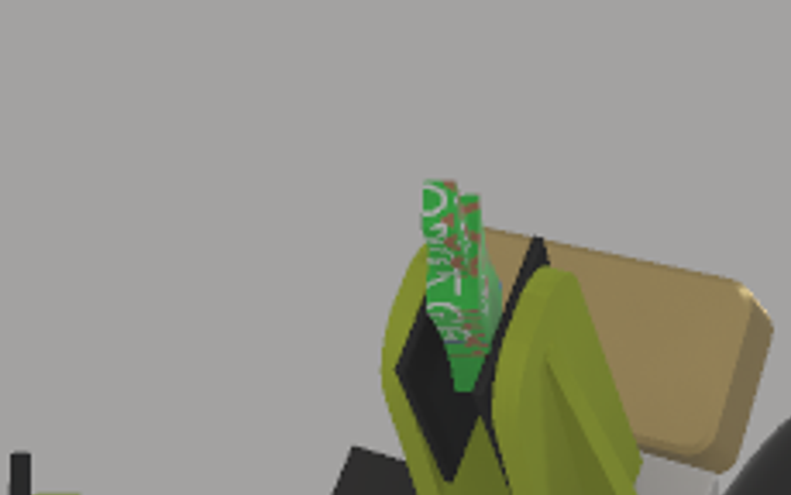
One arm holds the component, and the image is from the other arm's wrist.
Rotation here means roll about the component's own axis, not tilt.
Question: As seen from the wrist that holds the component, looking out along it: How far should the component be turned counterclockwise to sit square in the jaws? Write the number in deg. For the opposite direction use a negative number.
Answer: +19
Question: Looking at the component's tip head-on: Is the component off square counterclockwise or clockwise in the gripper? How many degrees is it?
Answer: counterclockwise, 19°
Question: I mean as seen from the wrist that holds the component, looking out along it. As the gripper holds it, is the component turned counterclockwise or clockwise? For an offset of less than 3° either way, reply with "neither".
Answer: clockwise
